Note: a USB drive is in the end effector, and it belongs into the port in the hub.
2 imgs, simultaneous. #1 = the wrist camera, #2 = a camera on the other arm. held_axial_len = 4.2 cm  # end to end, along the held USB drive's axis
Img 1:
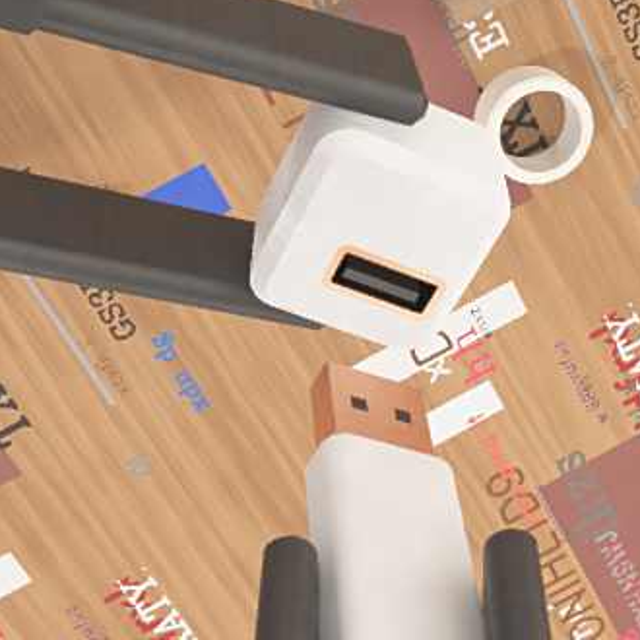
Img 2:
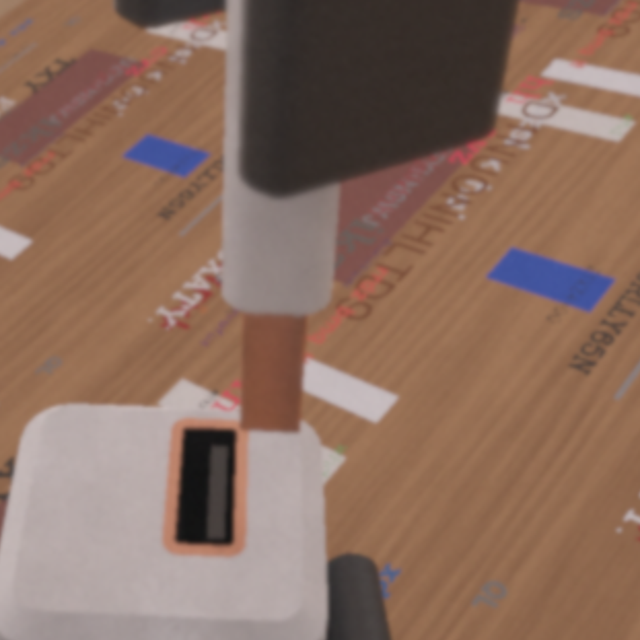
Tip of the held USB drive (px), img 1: (366, 387)
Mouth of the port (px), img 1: (384, 283)
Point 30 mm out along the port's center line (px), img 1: (393, 466)
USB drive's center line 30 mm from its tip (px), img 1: (400, 616)
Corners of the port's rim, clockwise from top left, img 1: (345, 251), (439, 285), (421, 315), (328, 281)
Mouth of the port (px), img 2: (207, 484)
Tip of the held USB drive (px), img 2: (271, 379)
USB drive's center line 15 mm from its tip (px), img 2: (279, 219)
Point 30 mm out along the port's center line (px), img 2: (209, 209)
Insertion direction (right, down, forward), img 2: [0.00, 0.78, 0.63]
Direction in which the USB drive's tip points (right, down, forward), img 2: [0.00, 0.84, 0.55]
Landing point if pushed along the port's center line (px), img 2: (265, 490)
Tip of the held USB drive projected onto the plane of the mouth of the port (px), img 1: (364, 312)

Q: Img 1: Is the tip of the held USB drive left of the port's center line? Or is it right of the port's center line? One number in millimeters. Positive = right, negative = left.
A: -3

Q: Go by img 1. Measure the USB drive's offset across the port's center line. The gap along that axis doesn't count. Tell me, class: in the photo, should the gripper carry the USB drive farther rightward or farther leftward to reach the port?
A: It should carry it farther rightward.

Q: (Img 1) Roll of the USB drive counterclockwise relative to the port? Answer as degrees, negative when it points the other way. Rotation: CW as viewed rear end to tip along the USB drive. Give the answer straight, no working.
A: -1

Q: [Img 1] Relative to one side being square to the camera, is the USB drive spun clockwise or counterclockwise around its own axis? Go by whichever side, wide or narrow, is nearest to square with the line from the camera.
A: Clockwise

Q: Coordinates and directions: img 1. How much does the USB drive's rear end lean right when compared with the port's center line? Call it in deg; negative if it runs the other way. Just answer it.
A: 5

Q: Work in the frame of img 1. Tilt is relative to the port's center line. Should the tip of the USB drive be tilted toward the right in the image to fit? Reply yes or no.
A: yes

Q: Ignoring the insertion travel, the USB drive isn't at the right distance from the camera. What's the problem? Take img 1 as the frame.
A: It's too far from the camera.

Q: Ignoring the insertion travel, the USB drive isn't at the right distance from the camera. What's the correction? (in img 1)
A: Bring it closer to the camera.

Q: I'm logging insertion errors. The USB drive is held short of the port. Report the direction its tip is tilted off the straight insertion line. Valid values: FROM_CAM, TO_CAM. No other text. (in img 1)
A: TO_CAM

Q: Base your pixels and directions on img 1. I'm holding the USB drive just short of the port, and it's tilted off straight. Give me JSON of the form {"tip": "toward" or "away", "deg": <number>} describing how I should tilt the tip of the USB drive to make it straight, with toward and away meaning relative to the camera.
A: {"tip": "away", "deg": 2}
